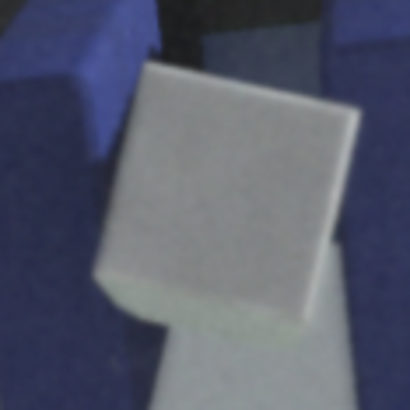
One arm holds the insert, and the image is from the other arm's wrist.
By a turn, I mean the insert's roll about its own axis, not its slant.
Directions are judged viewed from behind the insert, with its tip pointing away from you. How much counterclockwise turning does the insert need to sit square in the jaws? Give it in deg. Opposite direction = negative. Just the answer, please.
-19
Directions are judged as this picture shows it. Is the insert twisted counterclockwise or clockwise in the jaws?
clockwise
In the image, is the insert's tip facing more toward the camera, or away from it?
toward
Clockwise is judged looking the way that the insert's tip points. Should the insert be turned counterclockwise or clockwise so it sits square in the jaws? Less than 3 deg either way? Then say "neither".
clockwise
